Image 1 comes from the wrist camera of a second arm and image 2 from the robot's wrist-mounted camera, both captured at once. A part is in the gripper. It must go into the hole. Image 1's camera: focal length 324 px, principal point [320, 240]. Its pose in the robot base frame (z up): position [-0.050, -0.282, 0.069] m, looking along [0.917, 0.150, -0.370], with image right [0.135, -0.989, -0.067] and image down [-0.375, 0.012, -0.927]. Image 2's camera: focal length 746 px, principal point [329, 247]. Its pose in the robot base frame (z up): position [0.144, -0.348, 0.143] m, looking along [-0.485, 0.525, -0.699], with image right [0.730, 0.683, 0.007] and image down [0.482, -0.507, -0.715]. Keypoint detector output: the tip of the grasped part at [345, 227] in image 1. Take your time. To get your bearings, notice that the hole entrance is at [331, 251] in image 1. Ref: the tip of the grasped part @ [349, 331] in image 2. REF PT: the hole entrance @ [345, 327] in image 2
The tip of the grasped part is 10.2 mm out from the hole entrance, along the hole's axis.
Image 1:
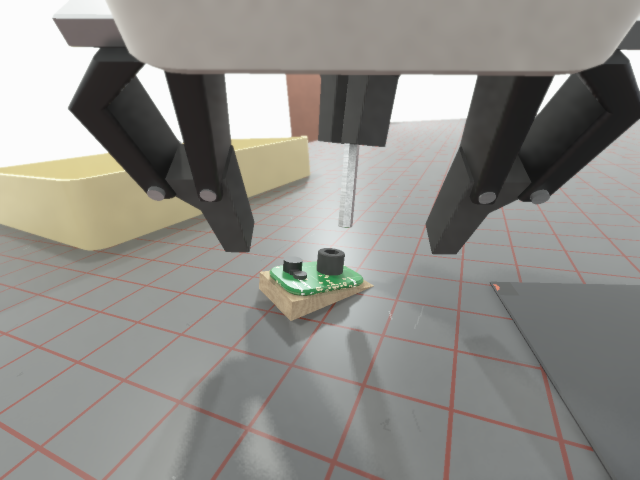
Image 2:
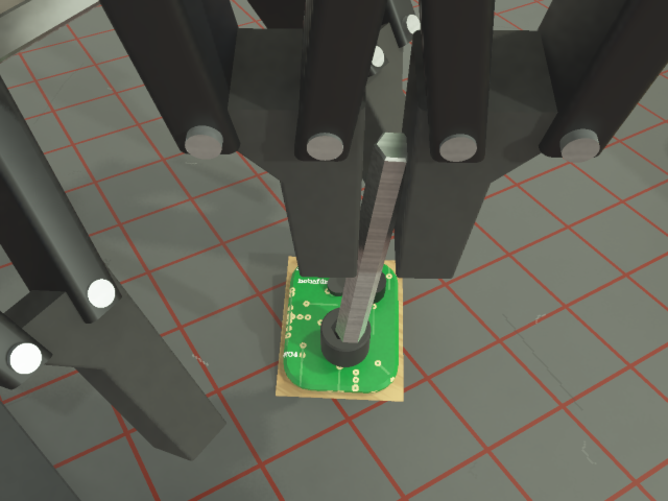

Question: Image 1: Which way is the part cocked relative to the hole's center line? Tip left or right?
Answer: right
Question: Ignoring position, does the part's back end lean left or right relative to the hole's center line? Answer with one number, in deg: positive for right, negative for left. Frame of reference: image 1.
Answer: -2
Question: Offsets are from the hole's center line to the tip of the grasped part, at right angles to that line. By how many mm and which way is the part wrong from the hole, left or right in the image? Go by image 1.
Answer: 4.5 mm right
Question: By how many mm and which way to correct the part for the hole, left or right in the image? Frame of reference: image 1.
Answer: 4.5 mm left
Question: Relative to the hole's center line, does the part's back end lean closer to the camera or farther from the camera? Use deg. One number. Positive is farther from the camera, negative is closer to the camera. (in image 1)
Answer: 5
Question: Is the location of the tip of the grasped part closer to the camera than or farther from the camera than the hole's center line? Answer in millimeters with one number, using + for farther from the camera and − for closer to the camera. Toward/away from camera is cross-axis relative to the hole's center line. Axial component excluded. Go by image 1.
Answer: 4.6
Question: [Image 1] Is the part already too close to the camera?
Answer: No
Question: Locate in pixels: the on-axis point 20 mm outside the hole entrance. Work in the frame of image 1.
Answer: [336, 204]
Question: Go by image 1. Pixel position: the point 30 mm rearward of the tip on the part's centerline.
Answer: [351, 154]
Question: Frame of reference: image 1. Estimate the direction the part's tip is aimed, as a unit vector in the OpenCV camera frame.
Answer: [-0.07, 0.98, 0.19]
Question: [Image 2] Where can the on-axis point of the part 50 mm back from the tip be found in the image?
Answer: [385, 185]
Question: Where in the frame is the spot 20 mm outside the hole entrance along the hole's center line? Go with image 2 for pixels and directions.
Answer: [347, 280]
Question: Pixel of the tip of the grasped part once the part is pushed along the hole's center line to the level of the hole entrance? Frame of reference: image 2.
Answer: [348, 353]
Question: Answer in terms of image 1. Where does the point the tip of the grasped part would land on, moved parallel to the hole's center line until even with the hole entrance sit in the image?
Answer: [342, 249]
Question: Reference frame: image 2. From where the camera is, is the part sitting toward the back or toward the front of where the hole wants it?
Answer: front
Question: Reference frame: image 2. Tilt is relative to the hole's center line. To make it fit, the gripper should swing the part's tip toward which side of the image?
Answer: Right
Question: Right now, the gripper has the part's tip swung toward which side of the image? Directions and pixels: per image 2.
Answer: Left
